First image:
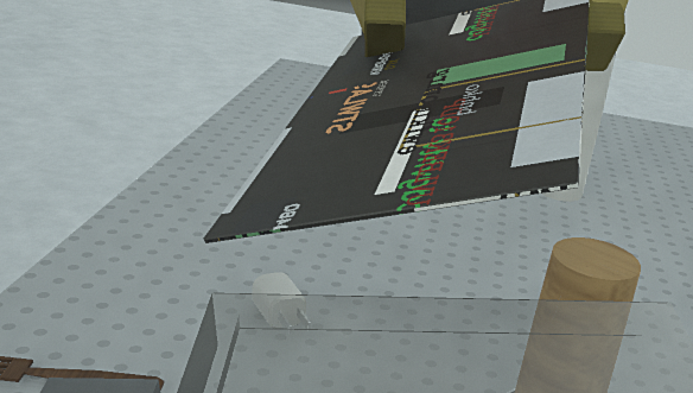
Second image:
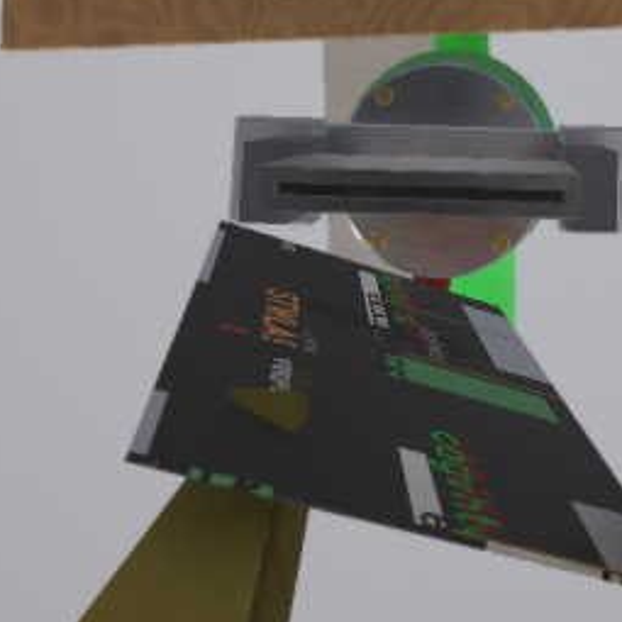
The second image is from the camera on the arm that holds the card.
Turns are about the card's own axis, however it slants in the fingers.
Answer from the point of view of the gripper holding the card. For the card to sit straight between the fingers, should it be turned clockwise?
no
